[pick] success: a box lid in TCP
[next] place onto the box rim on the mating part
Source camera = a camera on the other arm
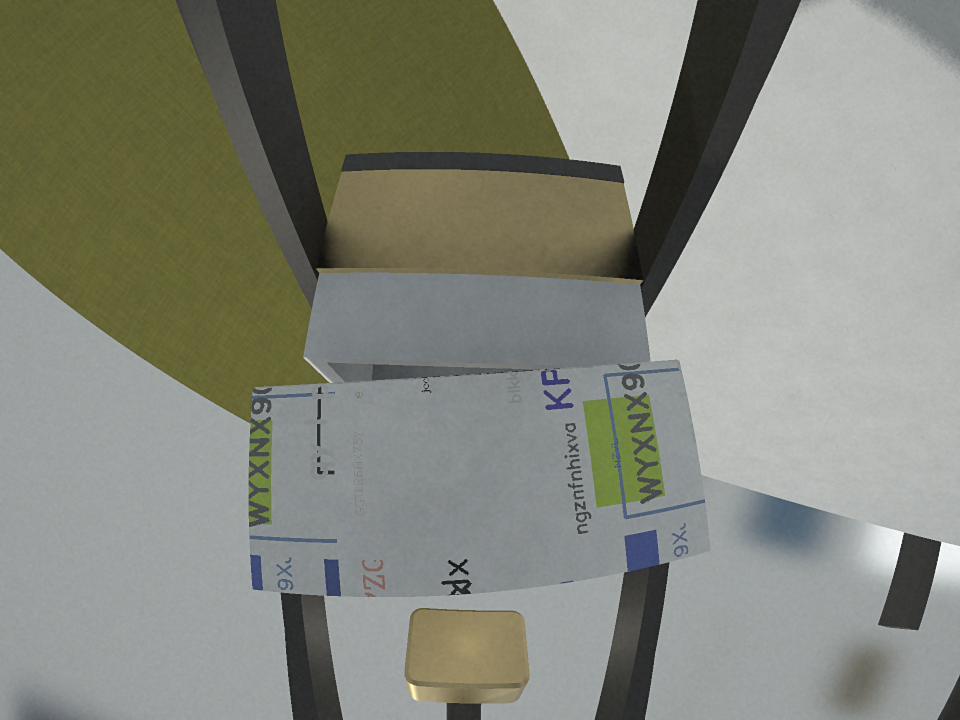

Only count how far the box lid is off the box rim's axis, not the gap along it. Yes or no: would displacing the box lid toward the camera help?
No
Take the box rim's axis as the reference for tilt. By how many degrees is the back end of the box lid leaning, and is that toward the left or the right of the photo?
6°, toward the right.
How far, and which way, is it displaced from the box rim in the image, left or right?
1 mm left
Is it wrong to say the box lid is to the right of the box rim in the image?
Yes
